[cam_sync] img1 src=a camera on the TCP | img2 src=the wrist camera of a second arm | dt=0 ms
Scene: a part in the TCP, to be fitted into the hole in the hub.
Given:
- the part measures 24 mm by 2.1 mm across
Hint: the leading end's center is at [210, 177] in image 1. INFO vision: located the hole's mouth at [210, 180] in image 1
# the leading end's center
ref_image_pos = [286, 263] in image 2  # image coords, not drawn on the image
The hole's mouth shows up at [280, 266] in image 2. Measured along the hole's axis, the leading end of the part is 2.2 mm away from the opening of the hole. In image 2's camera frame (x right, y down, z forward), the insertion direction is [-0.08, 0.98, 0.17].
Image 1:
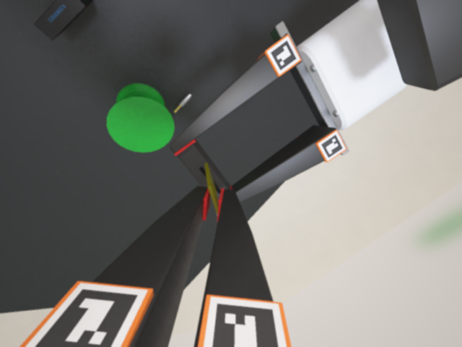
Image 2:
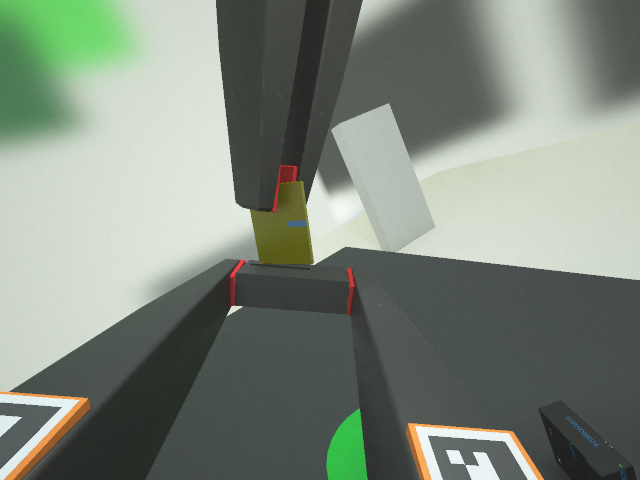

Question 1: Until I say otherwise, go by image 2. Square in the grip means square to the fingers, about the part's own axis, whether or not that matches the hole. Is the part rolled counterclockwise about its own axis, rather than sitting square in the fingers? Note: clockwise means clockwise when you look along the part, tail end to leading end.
Yes
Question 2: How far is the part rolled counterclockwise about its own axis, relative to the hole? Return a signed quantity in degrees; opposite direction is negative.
-21.2
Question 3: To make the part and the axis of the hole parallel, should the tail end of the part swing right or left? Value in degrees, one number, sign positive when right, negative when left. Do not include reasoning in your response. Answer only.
12.1
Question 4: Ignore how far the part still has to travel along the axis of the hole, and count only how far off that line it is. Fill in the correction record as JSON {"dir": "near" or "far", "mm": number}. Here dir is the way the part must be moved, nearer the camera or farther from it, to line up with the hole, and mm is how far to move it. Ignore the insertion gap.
{"dir": "far", "mm": 2.4}
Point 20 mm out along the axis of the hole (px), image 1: [207, 192]
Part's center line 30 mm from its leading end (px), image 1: [214, 201]
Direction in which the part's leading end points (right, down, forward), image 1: [-0.17, -0.46, 0.87]
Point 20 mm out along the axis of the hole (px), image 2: [283, 218]
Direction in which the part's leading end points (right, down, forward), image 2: [0.12, 0.96, 0.25]
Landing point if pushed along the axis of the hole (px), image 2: [285, 268]
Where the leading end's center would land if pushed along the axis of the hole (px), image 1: [210, 176]
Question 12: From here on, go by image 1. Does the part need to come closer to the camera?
No.
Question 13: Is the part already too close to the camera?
Yes
